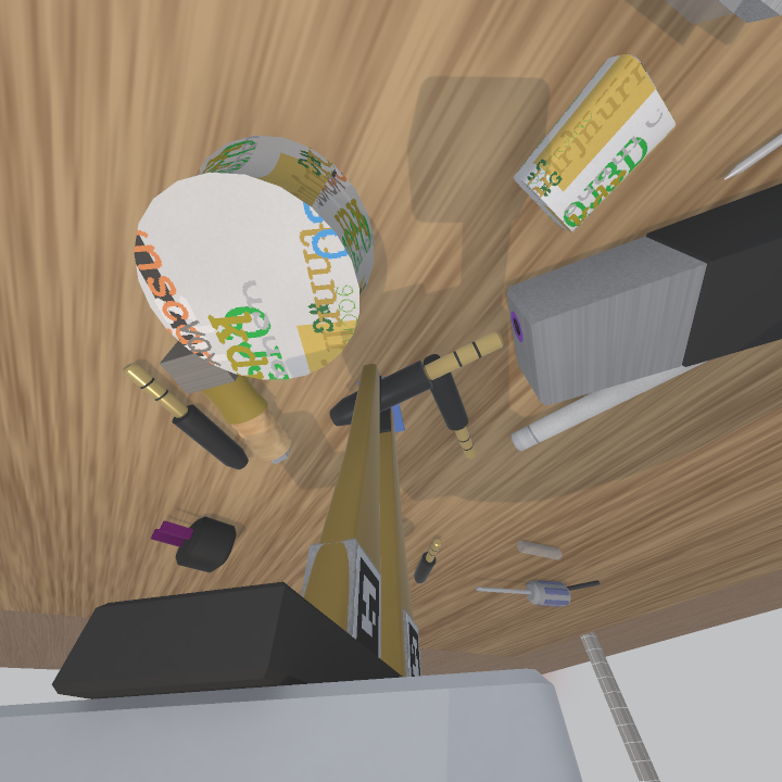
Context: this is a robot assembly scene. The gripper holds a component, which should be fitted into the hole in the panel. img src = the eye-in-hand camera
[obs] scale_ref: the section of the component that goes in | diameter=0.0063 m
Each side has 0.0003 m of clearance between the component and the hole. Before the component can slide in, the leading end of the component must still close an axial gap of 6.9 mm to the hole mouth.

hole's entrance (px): (516, 326)
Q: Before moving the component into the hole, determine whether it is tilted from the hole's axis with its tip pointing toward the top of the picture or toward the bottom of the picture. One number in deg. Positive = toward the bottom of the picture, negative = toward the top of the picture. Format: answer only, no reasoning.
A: -7
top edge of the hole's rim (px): (513, 317)
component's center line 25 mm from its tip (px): (438, 368)
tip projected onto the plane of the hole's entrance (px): (520, 331)
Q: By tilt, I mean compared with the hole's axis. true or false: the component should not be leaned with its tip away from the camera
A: false
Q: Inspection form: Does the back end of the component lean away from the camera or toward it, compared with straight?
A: The back end leans 2° away from the camera.
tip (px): (501, 337)
